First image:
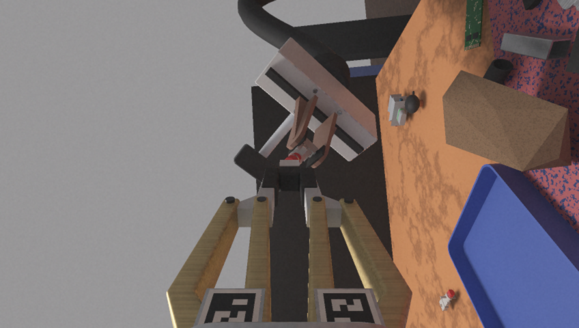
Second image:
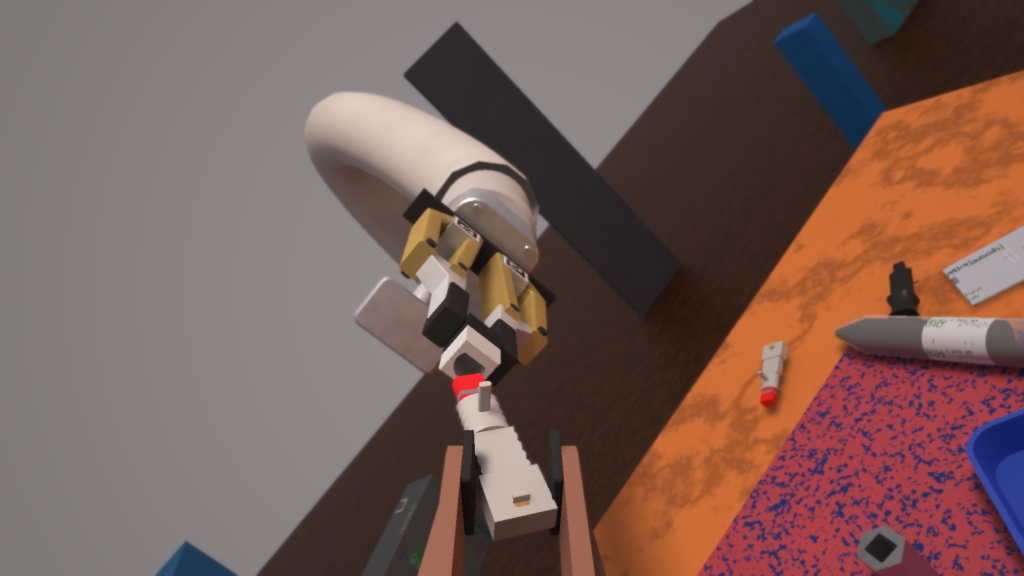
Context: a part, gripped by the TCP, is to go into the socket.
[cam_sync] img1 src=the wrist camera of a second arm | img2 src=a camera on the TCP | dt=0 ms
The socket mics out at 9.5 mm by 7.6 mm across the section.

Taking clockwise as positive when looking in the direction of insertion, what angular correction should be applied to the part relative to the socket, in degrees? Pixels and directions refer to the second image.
39°
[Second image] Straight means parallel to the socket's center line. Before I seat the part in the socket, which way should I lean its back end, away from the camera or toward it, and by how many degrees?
Toward the camera, by 12 degrees.
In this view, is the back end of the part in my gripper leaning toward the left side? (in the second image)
No
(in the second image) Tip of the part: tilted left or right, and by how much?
Left by 18°
